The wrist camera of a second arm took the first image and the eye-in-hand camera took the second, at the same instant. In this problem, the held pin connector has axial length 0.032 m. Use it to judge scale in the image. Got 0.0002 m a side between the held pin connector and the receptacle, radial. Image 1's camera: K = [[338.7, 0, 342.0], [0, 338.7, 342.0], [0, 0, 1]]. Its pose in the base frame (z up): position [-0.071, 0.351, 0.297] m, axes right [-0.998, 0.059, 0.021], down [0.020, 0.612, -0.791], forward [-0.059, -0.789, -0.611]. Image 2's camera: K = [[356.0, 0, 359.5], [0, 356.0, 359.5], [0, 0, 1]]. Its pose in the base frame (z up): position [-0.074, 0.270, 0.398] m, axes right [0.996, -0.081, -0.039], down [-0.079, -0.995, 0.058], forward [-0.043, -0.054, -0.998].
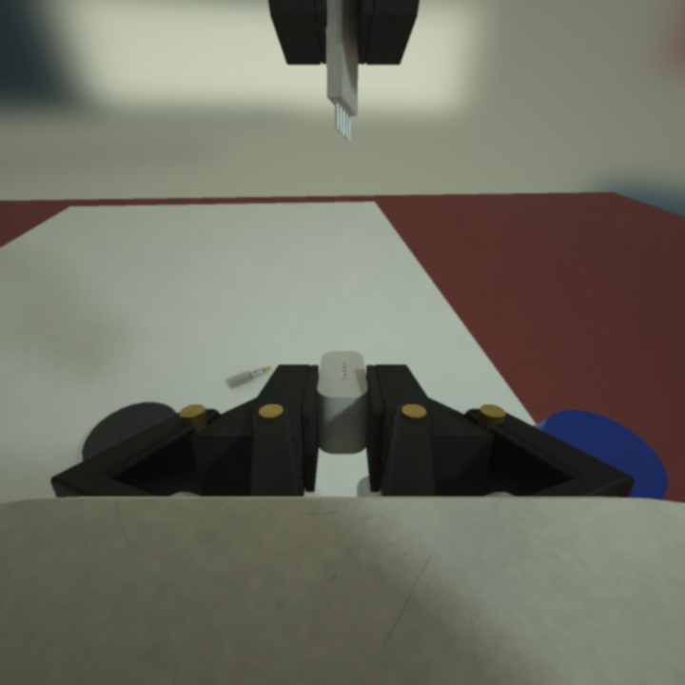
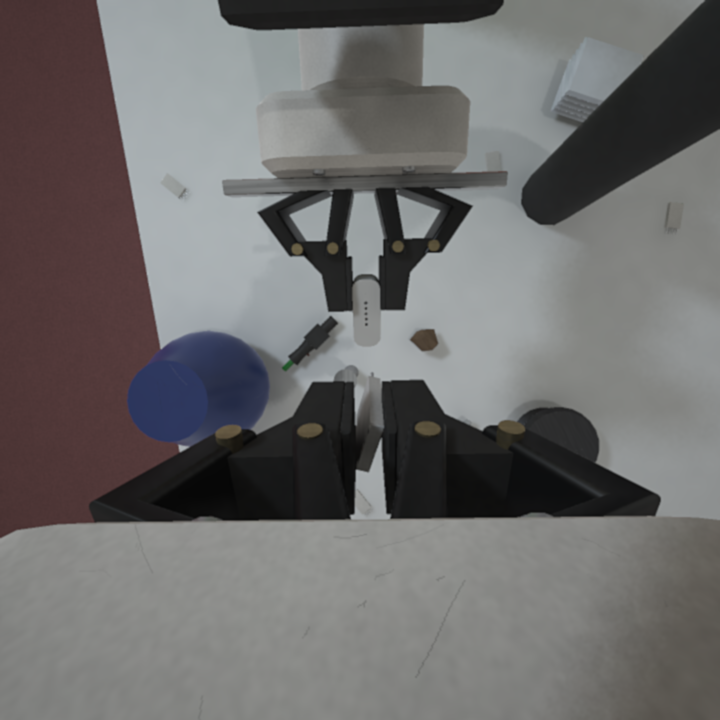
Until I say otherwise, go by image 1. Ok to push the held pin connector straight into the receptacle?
No. Turn the held pin connector 17° anticlockwise, as seen from its tail end. Shift the held pin connector 8.0 mm toward the viewer. Then push it straight in.

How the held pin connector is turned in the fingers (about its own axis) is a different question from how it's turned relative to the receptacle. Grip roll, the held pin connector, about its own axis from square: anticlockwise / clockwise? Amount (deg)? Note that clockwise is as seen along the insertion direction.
Clockwise, 17°
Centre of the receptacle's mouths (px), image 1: (343, 370)
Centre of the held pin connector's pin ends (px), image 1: (343, 135)
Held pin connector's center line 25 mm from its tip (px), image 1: (343, 7)
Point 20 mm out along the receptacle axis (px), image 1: (343, 299)
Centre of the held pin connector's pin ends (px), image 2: (367, 387)
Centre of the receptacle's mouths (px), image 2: (366, 314)
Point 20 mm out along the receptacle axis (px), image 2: (366, 326)
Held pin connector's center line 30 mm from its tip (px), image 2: (369, 445)
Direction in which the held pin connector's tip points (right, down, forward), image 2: [0.01, -0.39, 0.92]
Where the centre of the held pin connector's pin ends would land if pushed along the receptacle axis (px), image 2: (366, 330)
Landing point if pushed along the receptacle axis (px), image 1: (343, 359)
